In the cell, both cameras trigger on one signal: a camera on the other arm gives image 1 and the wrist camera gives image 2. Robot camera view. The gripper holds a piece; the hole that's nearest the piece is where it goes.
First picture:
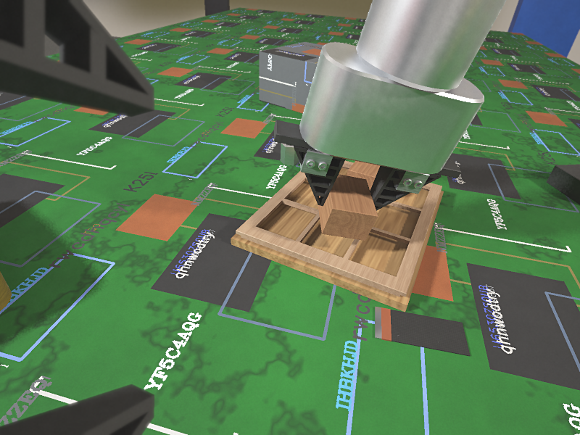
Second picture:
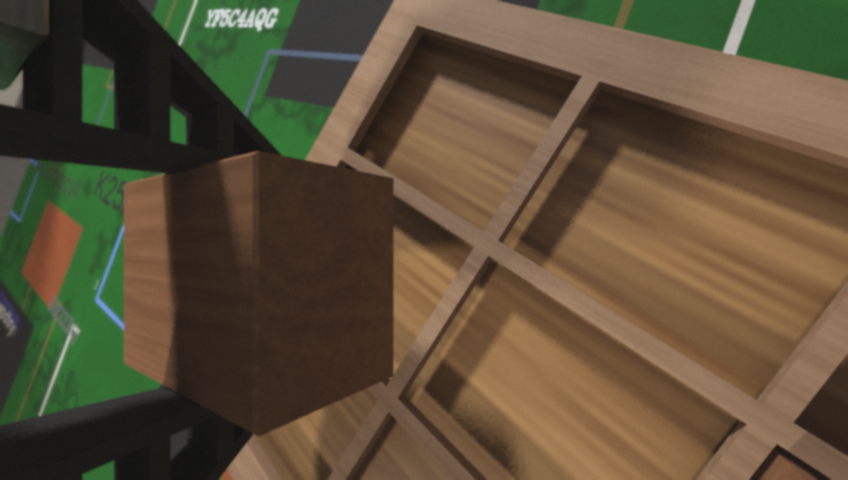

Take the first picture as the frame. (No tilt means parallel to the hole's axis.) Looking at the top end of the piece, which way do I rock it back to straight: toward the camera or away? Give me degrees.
Away from the camera, 4°
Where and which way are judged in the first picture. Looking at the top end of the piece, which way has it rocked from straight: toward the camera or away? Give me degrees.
Toward the camera, 4°
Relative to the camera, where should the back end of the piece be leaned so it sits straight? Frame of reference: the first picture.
Away from the camera
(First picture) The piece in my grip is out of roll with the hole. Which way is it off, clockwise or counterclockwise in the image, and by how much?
Counterclockwise, by 30°.
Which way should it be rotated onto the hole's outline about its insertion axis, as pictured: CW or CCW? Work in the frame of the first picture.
CW
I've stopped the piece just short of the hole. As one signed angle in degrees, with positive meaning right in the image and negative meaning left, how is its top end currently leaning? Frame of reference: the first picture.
12°
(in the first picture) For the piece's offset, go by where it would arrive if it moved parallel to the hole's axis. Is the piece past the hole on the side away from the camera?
Yes
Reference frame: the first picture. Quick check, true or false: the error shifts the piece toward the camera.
False
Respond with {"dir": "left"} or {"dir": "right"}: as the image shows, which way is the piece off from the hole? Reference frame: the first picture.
{"dir": "right"}
